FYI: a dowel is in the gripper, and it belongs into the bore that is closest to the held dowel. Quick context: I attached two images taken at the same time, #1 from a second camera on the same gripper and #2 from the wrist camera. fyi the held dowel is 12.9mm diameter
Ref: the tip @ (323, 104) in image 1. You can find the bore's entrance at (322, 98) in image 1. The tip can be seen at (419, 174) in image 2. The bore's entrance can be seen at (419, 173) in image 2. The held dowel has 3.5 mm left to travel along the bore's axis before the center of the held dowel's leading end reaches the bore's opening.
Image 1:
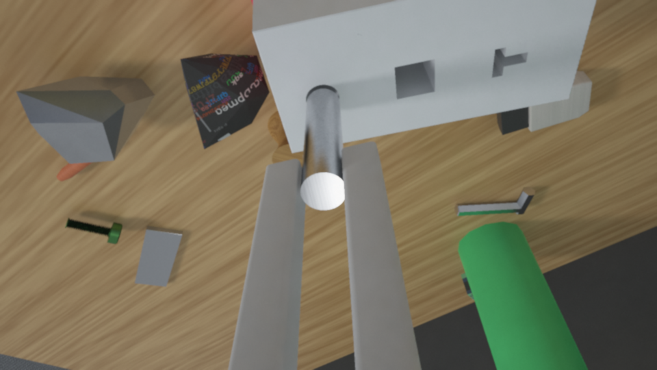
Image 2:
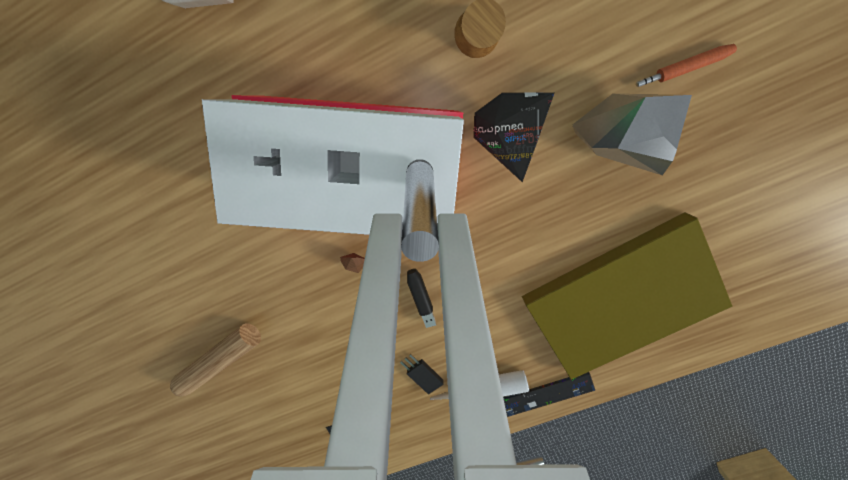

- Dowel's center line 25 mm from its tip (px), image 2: (419, 200)
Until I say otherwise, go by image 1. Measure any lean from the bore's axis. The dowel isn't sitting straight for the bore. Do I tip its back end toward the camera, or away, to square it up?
Away
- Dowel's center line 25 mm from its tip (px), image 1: (323, 135)
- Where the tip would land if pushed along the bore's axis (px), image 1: (322, 98)
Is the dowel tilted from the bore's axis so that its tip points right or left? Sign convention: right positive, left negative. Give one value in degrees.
+3
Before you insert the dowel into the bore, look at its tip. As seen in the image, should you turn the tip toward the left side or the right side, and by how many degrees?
The left side, 3 degrees
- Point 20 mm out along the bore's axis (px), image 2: (418, 181)
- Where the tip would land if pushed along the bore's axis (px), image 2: (420, 173)
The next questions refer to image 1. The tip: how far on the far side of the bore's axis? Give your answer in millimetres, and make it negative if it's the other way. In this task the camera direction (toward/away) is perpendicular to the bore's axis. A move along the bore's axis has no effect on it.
0
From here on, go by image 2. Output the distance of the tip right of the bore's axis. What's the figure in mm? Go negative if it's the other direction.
0
